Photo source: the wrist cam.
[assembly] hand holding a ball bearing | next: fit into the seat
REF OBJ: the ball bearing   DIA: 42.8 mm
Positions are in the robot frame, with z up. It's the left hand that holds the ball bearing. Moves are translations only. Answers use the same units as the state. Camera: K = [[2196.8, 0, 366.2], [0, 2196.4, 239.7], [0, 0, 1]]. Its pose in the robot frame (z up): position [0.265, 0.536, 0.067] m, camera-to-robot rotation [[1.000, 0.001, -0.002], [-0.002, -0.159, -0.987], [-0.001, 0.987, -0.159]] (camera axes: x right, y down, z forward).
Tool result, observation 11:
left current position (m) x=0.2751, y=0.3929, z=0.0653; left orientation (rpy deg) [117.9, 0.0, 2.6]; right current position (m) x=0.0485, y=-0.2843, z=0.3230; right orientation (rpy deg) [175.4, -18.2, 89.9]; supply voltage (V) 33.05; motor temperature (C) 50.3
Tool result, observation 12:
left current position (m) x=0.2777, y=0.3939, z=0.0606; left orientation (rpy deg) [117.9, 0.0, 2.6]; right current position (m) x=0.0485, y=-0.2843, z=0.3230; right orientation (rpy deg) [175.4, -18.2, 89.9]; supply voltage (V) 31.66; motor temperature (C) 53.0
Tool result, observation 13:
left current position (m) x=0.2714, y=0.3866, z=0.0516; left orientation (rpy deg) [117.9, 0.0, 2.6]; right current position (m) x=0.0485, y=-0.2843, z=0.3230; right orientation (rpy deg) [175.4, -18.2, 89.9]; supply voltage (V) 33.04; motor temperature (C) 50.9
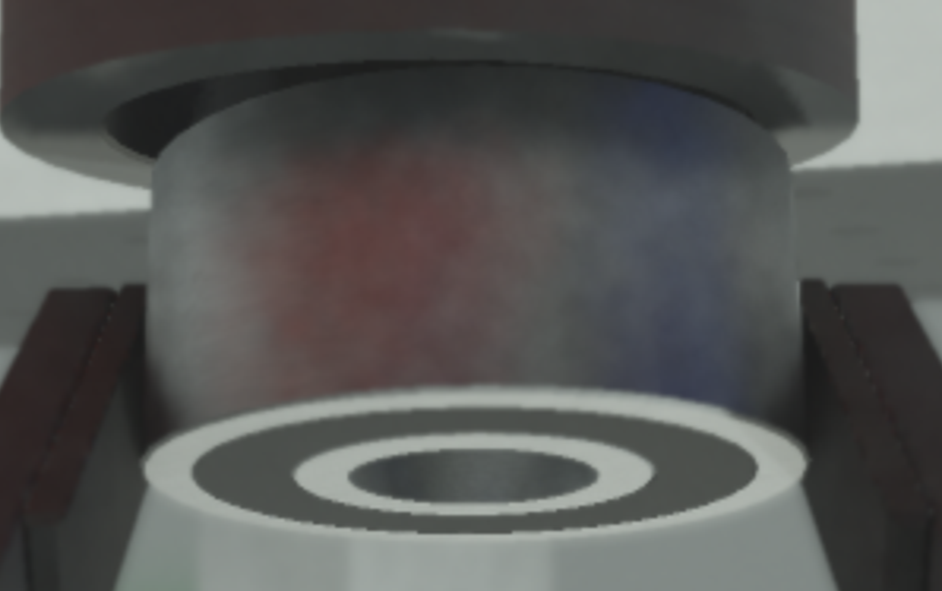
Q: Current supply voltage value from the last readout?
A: 33.04 V
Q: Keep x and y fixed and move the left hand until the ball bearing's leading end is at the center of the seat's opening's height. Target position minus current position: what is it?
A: x=0.0000, y=0.0000, z=-0.0038
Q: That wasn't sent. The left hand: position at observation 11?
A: x=0.2751, y=0.3929, z=0.0653
